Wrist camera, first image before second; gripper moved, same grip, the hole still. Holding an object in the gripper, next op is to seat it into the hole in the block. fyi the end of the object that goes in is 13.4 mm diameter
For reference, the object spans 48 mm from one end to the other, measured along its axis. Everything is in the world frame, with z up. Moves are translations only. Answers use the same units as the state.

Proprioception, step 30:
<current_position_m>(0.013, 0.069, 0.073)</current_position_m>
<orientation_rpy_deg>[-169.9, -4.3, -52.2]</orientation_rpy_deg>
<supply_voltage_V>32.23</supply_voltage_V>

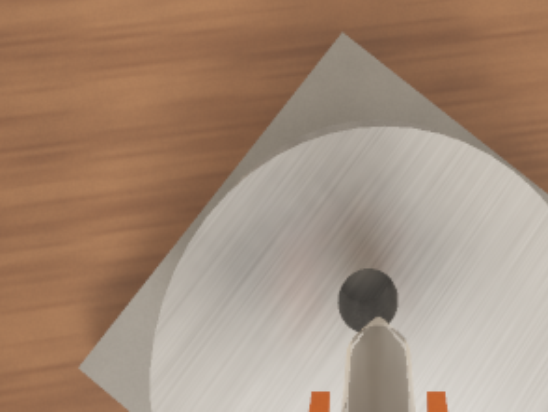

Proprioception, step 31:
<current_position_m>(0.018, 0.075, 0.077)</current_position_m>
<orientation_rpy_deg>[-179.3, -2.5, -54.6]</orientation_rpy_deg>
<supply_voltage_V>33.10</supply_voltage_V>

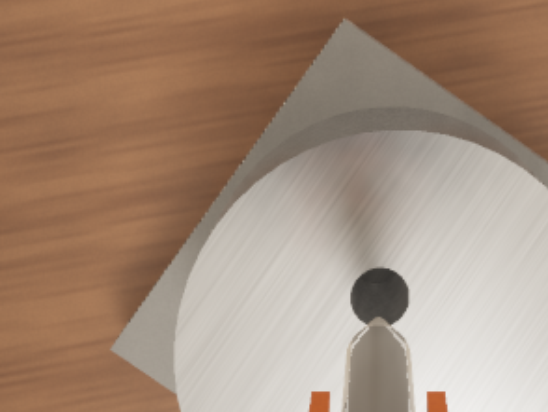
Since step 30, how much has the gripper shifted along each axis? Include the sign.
(0.005, 0.006, 0.004)
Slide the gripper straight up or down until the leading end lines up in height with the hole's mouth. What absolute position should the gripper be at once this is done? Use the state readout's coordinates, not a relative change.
(0.018, 0.075, 0.071)
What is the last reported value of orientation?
[-179.3, -2.5, -54.6]
